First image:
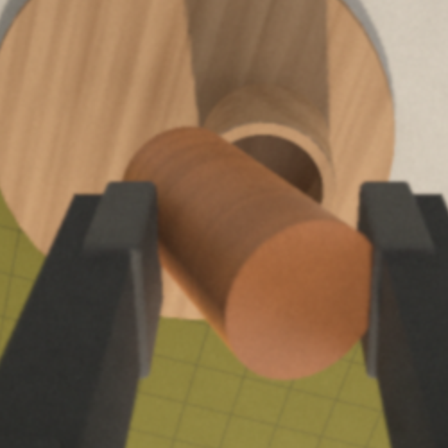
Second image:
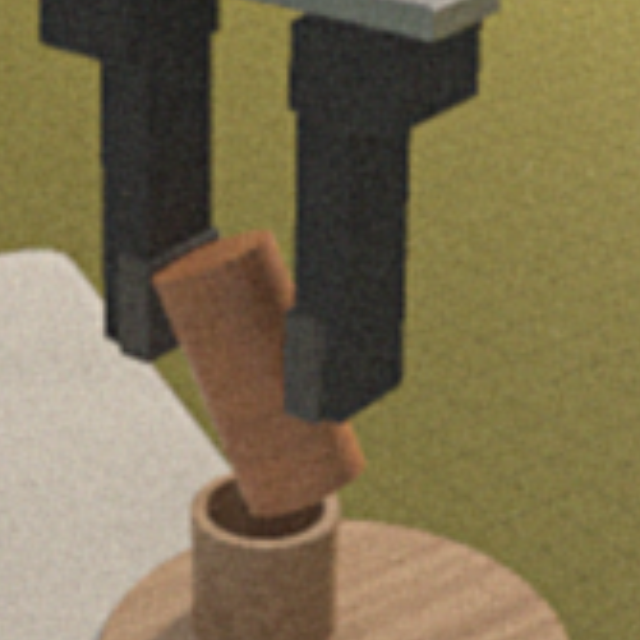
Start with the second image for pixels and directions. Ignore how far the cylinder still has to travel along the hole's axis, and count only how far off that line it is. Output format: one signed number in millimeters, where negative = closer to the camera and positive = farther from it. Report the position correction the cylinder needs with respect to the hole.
12.9
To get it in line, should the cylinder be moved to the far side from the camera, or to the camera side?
To the far side from the camera, 12.9 mm.
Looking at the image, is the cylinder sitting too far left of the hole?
No
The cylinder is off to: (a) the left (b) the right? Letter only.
b
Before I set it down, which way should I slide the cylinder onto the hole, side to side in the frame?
Left
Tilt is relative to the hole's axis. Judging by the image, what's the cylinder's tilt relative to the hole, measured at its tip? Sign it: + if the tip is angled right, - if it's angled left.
22°
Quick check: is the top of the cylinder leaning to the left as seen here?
Yes.
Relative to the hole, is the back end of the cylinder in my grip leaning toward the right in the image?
No
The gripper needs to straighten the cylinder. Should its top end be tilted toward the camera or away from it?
toward
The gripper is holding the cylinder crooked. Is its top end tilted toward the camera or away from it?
away
